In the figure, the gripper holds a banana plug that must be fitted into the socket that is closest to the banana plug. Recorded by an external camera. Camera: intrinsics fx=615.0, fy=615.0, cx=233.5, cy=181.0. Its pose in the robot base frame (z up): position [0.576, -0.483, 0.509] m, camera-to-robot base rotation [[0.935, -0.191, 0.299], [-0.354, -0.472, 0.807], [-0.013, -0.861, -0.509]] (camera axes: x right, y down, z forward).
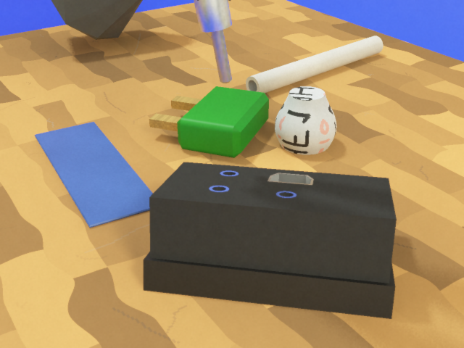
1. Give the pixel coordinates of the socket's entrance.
(229, 173)

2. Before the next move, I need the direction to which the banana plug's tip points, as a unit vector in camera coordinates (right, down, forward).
[0.17, 0.86, 0.48]

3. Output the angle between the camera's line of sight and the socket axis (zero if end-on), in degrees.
73°

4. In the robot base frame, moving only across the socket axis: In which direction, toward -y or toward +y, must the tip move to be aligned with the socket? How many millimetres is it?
-y, 1.2 mm

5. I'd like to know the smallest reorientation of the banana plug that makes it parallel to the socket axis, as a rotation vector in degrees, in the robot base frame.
[-6, 15, -2]

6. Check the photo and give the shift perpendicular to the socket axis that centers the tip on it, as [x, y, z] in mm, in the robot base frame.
[1.4, -1.2, 0.1]

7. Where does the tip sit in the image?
(226, 81)

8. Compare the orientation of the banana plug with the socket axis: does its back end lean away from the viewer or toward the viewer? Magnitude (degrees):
Toward, 11°

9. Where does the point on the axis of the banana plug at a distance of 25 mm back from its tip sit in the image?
(211, 4)

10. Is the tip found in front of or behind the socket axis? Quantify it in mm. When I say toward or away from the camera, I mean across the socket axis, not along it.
Behind, 0.6 mm

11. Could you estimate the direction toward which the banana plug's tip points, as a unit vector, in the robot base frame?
[0.14, -0.08, -0.99]

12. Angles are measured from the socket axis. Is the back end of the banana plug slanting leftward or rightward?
It slants leftward.

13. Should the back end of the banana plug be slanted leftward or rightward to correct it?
It should be slanted rightward.

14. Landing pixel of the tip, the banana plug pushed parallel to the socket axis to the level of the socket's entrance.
(224, 172)
